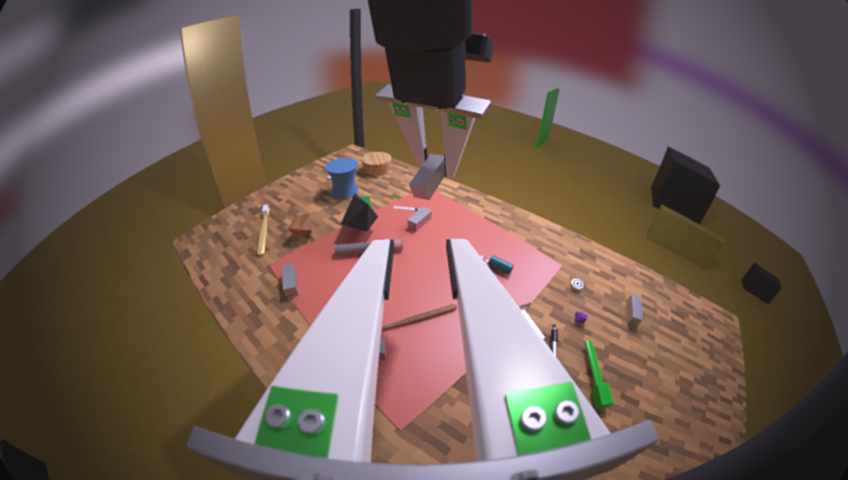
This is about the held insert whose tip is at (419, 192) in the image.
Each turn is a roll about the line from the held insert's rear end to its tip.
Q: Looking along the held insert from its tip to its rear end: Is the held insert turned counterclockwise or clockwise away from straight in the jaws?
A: counterclockwise
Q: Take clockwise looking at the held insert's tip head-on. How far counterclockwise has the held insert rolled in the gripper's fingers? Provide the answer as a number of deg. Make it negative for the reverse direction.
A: 10
